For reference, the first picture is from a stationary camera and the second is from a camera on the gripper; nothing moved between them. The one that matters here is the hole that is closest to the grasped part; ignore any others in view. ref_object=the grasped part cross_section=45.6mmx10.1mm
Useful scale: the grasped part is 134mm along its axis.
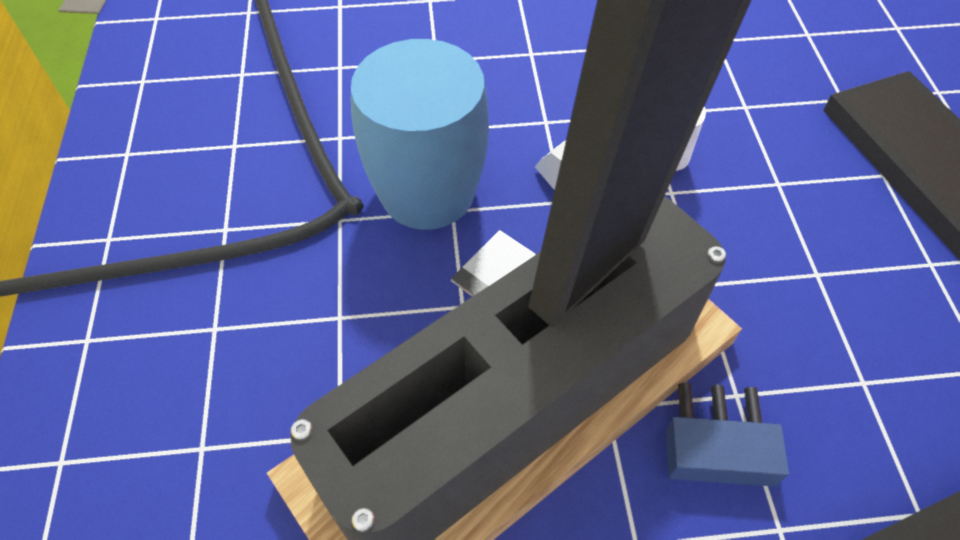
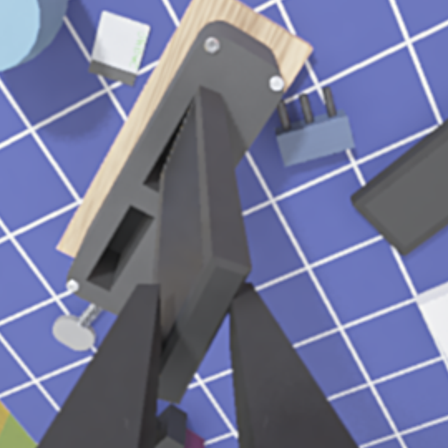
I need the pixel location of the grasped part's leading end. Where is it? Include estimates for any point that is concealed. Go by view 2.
(190, 134)
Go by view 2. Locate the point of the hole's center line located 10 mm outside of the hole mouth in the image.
(178, 156)
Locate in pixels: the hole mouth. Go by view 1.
(567, 288)
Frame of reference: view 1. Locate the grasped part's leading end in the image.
(587, 275)
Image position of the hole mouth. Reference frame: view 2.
(180, 148)
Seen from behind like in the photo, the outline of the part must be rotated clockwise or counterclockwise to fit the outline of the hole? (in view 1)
clockwise
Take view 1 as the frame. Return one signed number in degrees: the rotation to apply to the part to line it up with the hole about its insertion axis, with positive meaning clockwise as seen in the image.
7
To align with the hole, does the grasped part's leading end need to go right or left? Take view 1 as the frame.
Left
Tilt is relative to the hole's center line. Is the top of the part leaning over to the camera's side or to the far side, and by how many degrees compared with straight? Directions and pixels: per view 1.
To the camera's side, 3 degrees.
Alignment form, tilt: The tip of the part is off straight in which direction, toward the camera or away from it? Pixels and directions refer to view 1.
The tip is off straight by 3° away from the camera.
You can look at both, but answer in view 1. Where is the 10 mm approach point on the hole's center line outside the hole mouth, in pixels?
(570, 271)
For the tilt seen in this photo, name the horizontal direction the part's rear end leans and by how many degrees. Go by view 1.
Right, 3°
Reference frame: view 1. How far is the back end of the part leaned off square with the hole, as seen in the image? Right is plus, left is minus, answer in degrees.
3°
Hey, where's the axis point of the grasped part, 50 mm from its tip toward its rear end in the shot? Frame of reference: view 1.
(620, 180)
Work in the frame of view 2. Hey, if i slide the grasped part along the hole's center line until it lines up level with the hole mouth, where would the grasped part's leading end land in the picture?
(190, 134)
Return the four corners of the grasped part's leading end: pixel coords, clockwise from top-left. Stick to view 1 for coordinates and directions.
(534, 309), (620, 230), (637, 243), (551, 323)
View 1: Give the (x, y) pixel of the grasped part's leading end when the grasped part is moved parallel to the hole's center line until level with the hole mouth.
(587, 276)
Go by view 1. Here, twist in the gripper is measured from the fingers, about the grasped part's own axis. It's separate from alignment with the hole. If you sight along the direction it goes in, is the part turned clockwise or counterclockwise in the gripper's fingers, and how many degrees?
Clockwise, 23 degrees
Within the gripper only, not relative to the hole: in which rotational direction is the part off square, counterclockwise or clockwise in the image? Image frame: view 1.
Clockwise
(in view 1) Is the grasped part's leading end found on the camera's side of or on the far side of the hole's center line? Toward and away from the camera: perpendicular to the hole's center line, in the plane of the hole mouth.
Far side
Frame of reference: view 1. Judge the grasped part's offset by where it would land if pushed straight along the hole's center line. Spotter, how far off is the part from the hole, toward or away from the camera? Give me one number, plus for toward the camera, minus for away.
-6.1 mm
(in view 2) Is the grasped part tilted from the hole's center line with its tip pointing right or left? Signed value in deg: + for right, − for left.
-4
